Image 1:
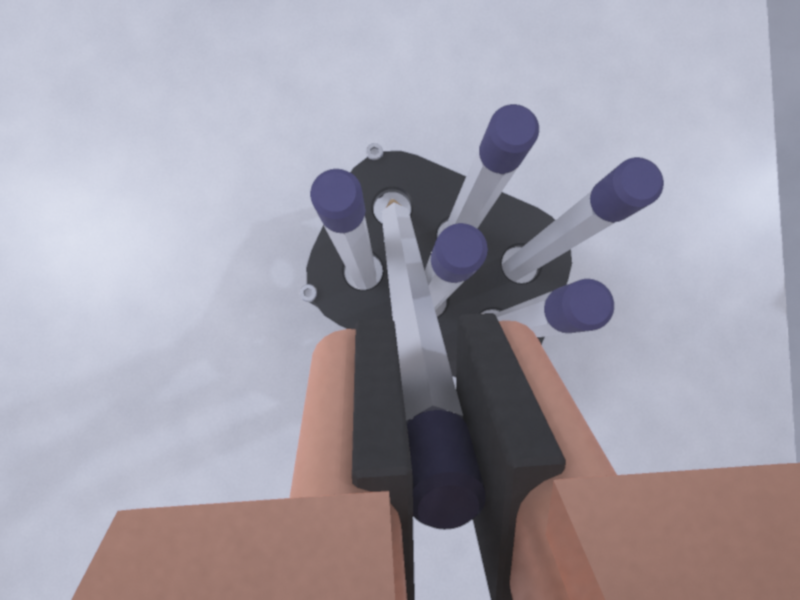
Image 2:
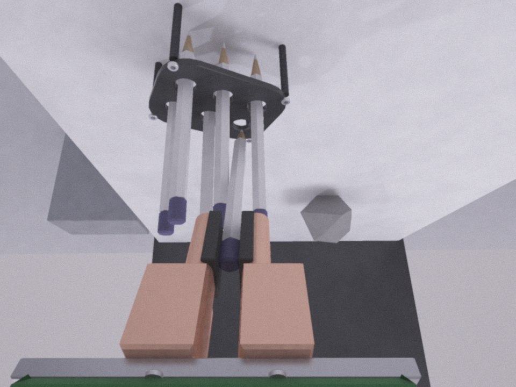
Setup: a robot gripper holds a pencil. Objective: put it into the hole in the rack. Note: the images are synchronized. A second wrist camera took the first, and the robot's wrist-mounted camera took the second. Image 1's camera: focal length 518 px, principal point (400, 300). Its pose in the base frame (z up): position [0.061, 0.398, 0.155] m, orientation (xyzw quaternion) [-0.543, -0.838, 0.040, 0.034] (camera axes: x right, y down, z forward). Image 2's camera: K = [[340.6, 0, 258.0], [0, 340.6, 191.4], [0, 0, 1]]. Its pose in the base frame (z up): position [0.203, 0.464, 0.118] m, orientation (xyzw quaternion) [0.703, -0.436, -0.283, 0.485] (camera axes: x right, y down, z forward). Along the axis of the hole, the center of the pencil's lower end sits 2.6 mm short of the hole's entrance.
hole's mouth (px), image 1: (392, 206)
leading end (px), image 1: (391, 198)
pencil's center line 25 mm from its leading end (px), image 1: (396, 222)
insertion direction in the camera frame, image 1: [-0.01, 0.10, 0.99]
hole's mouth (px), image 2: (241, 125)
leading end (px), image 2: (241, 130)
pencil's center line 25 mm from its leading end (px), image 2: (240, 146)
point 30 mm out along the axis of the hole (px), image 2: (241, 163)
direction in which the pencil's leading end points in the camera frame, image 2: [0.00, -0.58, 0.81]
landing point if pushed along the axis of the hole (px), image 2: (241, 126)
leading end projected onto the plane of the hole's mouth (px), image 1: (391, 201)
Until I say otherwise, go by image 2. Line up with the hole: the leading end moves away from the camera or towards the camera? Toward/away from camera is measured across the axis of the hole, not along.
towards
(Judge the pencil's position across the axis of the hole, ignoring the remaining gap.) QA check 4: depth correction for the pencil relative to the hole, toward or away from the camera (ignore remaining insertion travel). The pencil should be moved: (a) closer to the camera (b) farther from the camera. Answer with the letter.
a
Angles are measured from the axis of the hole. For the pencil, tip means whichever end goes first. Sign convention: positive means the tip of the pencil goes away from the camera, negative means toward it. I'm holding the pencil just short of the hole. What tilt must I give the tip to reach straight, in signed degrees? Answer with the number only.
-33
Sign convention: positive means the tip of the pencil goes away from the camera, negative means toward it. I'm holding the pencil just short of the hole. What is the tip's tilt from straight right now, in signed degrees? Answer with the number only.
33
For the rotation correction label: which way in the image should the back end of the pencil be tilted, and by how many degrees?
Right, 2°
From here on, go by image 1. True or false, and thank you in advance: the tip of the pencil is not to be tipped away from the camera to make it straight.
True
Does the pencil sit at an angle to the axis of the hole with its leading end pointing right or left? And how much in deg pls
3° left
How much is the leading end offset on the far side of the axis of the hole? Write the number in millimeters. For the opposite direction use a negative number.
2.0
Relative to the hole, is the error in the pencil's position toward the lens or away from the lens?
Away from the lens
